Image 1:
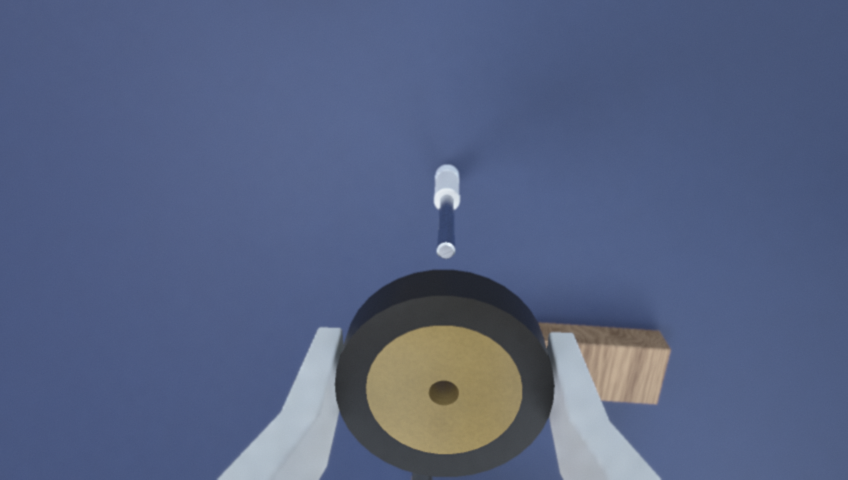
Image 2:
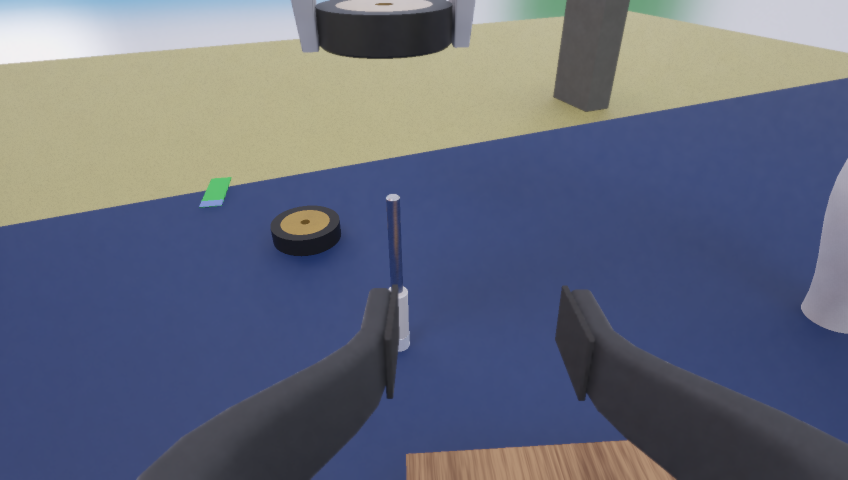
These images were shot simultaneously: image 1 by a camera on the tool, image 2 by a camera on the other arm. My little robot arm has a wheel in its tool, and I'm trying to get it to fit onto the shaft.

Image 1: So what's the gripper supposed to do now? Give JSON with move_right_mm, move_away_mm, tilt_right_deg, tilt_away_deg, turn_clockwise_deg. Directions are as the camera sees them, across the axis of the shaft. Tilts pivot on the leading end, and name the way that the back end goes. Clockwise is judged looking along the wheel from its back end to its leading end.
{"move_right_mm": 0.0, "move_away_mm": 0.0, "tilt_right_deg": 0, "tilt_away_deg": 0, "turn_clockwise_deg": 0}
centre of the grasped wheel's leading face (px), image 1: (444, 358)
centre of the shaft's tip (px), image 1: (446, 251)
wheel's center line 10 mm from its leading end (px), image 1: (443, 386)
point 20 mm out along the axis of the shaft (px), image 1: (445, 281)
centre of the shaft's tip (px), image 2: (392, 196)
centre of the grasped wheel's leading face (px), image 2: (386, 44)
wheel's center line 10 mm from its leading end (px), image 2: (384, 11)
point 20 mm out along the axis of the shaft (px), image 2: (390, 149)
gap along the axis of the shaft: 57.3 mm
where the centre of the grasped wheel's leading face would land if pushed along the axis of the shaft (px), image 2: (392, 196)
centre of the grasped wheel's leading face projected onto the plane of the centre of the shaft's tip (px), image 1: (446, 251)
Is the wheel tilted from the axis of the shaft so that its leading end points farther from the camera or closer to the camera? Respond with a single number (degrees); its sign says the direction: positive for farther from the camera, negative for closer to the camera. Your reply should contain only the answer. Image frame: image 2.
0
